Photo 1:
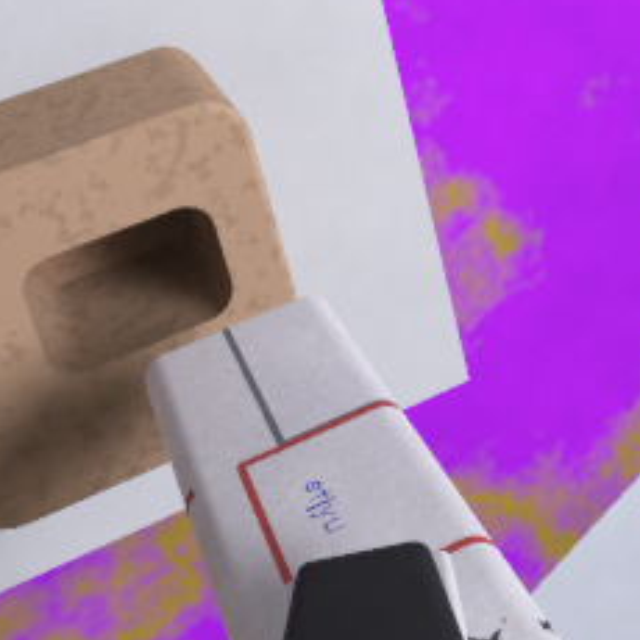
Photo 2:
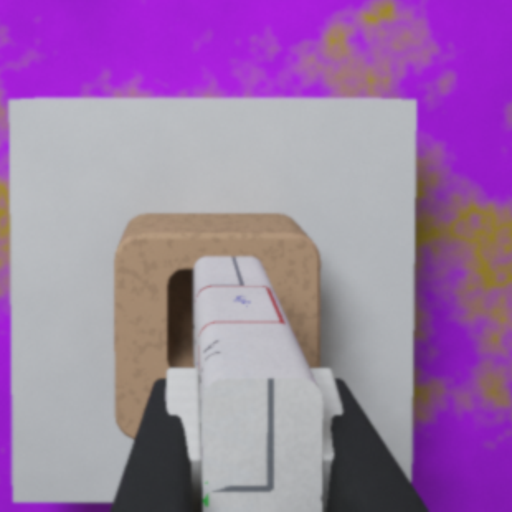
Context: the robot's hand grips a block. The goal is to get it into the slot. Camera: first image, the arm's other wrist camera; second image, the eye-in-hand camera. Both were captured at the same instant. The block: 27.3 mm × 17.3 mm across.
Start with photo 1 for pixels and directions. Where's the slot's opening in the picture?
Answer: (131, 290)

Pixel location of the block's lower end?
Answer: (248, 376)

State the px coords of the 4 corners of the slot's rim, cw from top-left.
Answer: (13, 270), (206, 196), (240, 308), (55, 384)

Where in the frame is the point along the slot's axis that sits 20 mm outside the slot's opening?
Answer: (155, 359)

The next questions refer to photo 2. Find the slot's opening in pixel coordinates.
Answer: (203, 322)

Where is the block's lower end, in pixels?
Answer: (228, 310)

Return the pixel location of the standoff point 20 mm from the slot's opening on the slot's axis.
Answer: (206, 348)

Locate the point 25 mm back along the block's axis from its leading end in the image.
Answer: (236, 347)

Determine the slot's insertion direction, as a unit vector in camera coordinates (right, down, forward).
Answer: [0.00, -0.04, 1.00]

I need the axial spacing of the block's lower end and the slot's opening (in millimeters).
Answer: 24.6

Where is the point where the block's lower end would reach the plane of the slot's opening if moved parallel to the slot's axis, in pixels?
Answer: (222, 283)

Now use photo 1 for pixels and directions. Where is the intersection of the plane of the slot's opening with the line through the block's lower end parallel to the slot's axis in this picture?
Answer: (206, 291)

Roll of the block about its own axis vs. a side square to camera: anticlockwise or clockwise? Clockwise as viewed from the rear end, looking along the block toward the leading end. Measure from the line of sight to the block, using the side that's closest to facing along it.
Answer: Clockwise

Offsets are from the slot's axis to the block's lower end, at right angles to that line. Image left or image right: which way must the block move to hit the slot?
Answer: Image left

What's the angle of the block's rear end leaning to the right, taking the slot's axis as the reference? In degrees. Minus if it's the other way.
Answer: 0

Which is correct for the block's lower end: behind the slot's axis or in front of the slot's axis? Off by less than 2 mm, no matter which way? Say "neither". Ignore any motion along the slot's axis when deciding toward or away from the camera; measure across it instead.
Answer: Behind
